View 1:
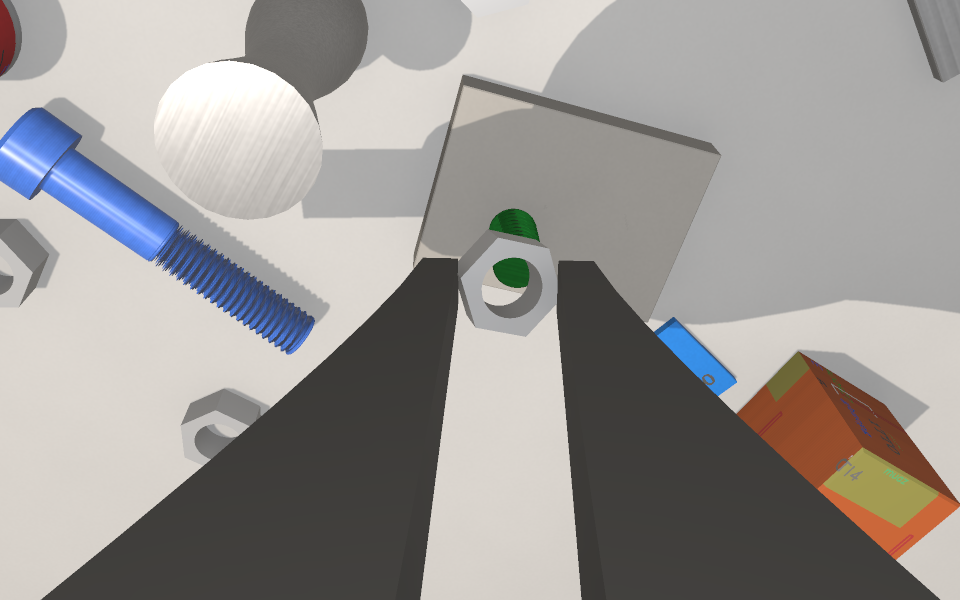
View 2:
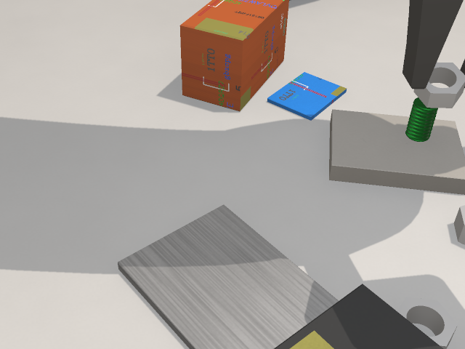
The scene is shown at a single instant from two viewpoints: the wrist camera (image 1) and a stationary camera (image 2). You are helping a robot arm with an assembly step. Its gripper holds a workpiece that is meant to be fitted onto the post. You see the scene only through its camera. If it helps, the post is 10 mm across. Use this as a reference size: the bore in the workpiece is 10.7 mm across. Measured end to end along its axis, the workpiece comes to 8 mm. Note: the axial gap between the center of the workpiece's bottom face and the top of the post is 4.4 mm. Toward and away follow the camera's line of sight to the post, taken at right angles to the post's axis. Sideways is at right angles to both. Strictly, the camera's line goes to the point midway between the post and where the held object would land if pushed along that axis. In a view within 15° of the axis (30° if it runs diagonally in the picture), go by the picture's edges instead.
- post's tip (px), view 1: [518, 266]
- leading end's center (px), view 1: [500, 277]
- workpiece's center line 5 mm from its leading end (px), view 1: [507, 283]
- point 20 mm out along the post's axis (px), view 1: [528, 322]
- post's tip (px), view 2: [426, 102]
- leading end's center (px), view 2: [437, 92]
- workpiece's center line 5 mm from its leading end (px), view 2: [440, 84]
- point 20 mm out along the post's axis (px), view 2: [439, 57]
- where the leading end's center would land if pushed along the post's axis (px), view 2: [435, 102]
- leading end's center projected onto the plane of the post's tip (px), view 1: [499, 265]
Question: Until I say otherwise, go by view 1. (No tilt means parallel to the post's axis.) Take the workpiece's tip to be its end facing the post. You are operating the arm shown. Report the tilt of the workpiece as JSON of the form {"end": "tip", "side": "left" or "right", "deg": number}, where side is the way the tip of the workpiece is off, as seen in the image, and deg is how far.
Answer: {"end": "tip", "side": "left", "deg": 12}
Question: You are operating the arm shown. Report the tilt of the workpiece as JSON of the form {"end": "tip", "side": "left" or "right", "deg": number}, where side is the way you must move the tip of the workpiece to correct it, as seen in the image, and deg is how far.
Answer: {"end": "tip", "side": "right", "deg": 12}
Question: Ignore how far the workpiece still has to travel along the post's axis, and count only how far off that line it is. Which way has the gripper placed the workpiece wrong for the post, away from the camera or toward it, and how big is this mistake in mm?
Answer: Toward the camera, 0.7 mm.
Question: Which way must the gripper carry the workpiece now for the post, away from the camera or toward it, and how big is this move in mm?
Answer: Away from the camera, 0.7 mm.
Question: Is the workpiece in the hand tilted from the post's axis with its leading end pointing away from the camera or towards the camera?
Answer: away
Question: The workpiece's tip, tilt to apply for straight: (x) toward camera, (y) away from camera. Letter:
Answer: x
